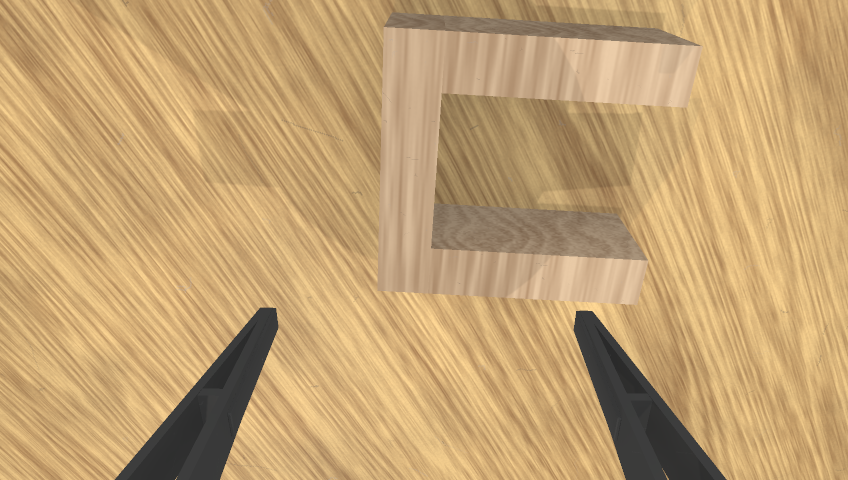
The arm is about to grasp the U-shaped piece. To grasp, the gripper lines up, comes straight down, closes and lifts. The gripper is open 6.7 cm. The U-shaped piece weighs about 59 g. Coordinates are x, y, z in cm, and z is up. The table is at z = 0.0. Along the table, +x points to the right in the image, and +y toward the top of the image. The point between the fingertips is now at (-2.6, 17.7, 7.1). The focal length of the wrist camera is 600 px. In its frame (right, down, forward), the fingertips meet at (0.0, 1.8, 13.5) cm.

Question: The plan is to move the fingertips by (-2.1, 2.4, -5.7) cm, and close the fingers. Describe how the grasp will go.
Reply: It's held firmly, and lifts cleanly.
